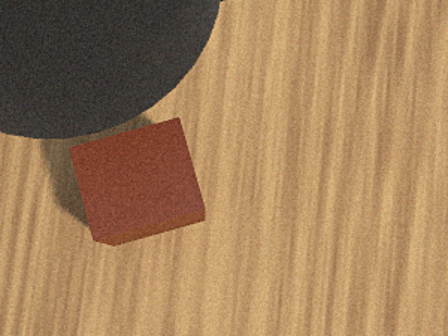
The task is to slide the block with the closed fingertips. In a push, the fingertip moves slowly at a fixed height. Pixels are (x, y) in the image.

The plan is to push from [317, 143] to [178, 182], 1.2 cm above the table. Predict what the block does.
It slides along with almost no turn.
